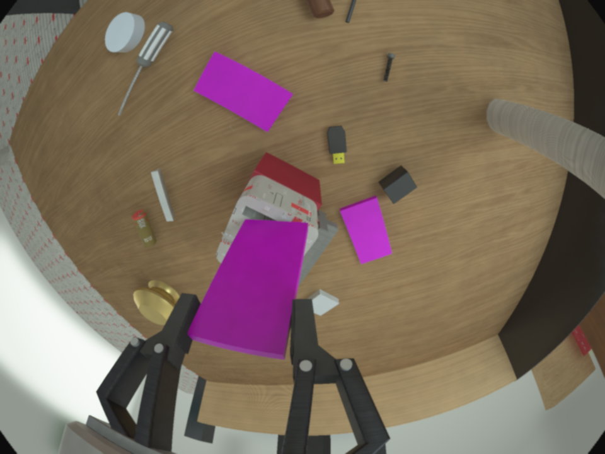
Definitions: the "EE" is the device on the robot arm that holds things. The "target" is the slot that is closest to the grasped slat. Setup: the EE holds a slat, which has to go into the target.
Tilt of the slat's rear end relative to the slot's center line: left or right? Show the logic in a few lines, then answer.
Tip at (276, 224)
50 mm back along its center line: (257, 275)
If it were straight, that would be at (265, 273)
The difference has a component of 7.4 px left
At about 1.76 px/mm, that's 7.4 / 1.76 = 4.2 mm
Its rear end leans asin(4.2 / 50) = 5° that way, so its tip points right
Answer: Left
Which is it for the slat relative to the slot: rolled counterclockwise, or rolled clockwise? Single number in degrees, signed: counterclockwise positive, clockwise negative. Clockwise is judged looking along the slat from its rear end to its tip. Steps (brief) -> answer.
Across its tip, its midline runs from (245, 222) to (308, 226)
Matched to the slot, that would run from (247, 209) to (304, 238)
So it's rolled about 30° counterclockwise
Answer: 30
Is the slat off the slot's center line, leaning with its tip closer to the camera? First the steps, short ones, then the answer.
If it were straight, the slat would be seen about 34° from end-on
It's seen about 39° from end-on
Its rear end leans 39 - 34 = 5° farther from the camera, so its tip points closer to the camera
Answer: Yes
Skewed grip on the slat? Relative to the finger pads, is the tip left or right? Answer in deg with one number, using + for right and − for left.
7
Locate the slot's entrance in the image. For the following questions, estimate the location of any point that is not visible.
(273, 224)
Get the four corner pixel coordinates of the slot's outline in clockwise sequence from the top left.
(245, 205), (304, 233), (298, 241), (241, 214)
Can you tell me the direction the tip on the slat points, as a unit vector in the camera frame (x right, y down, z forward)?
[0.13, -0.60, 0.79]
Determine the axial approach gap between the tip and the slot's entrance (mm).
3.6 mm
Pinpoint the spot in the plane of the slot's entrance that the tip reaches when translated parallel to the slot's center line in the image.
(276, 221)
